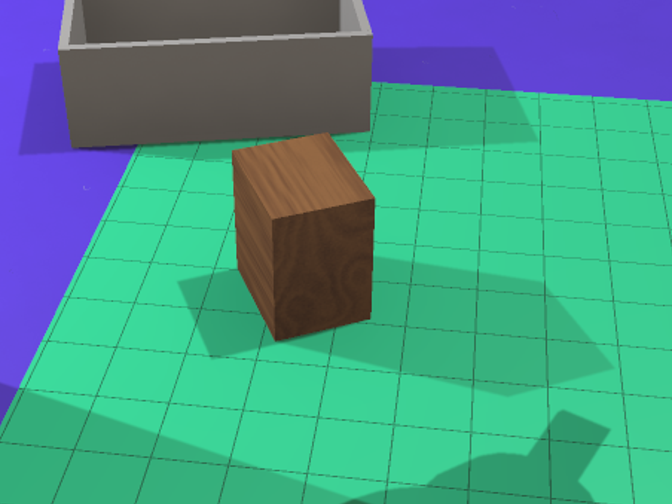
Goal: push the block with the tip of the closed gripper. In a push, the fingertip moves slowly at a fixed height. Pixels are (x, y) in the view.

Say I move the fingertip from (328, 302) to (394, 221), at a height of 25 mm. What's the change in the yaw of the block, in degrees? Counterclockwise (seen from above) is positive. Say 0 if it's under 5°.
38

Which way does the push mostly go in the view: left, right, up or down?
up
